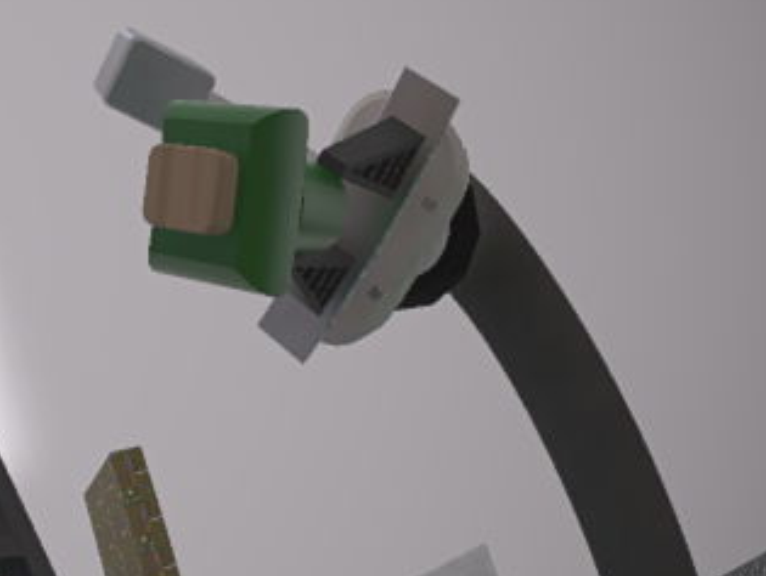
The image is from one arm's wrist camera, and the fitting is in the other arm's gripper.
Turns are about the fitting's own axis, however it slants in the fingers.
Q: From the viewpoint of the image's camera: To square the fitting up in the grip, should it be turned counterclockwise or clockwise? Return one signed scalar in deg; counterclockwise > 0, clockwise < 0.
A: -25

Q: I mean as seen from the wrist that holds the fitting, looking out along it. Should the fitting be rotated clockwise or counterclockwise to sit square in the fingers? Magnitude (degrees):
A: Counterclockwise, 25 deg

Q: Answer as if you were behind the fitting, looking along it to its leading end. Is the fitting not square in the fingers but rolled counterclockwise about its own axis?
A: No

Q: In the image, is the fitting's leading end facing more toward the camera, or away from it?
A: Toward

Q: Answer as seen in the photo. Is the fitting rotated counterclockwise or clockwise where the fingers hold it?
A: Counterclockwise
